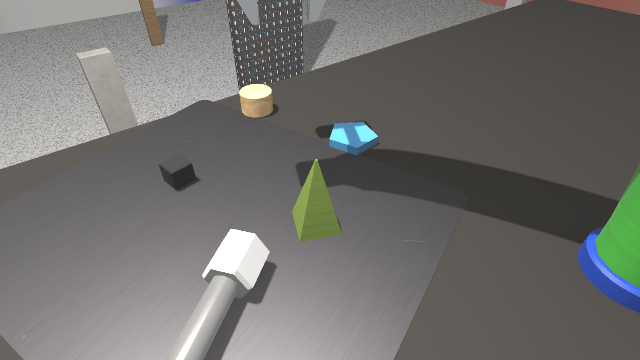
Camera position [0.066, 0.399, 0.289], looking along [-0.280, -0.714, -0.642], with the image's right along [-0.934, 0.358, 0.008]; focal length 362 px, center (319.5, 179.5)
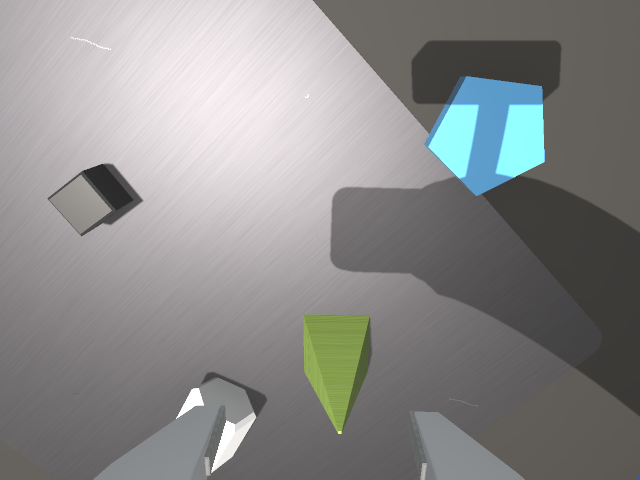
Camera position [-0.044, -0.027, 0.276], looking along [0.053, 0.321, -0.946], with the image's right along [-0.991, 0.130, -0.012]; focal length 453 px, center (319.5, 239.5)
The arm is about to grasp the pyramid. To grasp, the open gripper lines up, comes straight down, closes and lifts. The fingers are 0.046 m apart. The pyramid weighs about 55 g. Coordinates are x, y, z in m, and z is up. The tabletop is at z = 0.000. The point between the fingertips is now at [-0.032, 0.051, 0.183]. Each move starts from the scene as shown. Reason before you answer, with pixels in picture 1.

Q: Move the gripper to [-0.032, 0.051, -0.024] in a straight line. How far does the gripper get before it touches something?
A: Path of the gripper's tip: [284, 22] to [292, 186]
Height above the table: 0.183 m to -0.024 m
After 0.184 m, a finger hits the table at [273, 173].
Answer: About 0.184 m

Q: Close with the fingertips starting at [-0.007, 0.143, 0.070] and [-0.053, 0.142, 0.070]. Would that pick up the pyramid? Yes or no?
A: Open fingertips: [293, 177] and [337, 166]
Their height above the table: 0.070 m
Way in: clear.
The fingers overlap it by 0.016 m from their tips.
Width at the pads: 0.010 m
Once gripped, the pads press on it about 15° from head-on.
Weight: about 55 g
Center of mass: [316, 208], 0.002 m horizontally from the middle of where it's gripped
The pads can hold that.
Answer: Yes

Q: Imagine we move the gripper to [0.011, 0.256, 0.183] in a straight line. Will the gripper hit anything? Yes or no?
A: Path of the gripper's tip: [284, 22] to [318, 146]
Height above the table: 0.183 m to 0.183 m
Nothing is in the way.
Answer: No
